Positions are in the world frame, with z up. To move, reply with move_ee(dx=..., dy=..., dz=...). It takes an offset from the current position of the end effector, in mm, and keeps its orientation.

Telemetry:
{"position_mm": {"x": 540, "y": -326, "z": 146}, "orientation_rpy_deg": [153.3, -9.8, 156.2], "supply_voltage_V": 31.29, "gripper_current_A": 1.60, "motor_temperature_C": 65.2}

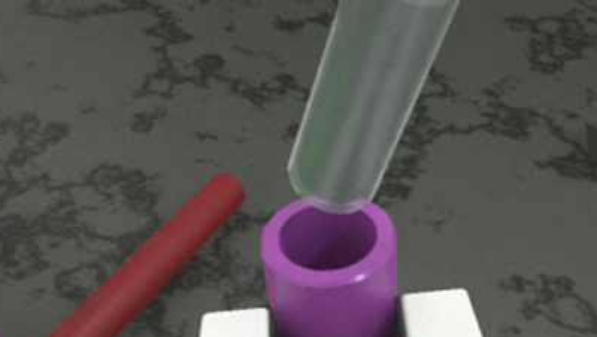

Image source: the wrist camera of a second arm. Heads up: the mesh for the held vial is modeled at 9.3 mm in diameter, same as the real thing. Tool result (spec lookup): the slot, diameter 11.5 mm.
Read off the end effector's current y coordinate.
-326 mm
